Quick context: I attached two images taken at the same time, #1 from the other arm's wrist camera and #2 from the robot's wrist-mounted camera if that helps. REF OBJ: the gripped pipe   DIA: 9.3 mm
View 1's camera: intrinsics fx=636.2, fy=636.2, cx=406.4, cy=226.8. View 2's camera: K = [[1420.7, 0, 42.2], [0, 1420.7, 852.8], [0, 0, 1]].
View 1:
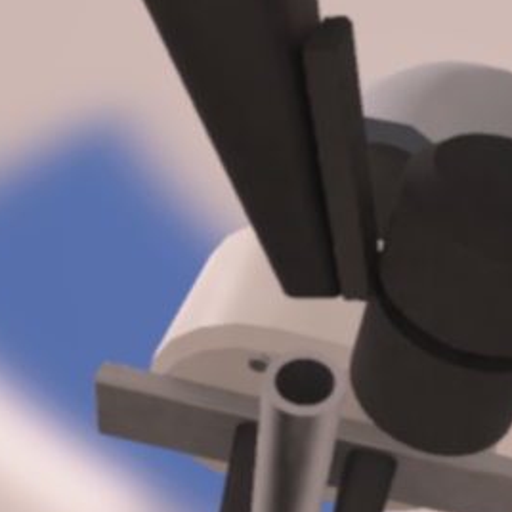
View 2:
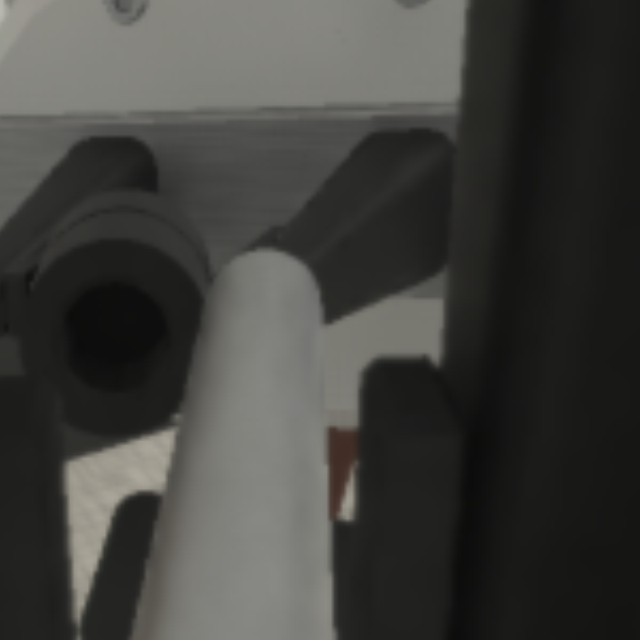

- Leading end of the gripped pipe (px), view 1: [305, 381]
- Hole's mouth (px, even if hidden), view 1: [434, 378]
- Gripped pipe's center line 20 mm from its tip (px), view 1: [290, 481]
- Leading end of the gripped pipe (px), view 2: [261, 311]
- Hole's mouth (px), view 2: [114, 341]
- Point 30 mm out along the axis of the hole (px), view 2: [91, 457]
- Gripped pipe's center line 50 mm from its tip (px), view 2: [239, 567]
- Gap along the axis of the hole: 10.4 mm
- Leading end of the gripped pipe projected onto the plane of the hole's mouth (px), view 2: [258, 280]
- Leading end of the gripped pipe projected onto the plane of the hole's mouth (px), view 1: [319, 316]
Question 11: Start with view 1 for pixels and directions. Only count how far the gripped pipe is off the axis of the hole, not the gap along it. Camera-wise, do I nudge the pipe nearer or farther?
nearer
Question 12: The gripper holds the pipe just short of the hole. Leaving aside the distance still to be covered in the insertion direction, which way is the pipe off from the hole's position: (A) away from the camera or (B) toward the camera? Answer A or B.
A
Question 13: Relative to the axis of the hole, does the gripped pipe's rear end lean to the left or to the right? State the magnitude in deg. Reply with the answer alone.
Right, 3°
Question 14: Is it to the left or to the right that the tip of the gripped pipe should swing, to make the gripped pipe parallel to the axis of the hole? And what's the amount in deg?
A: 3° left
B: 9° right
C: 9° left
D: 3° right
D
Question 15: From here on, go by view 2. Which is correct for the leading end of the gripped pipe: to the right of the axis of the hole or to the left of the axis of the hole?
Right
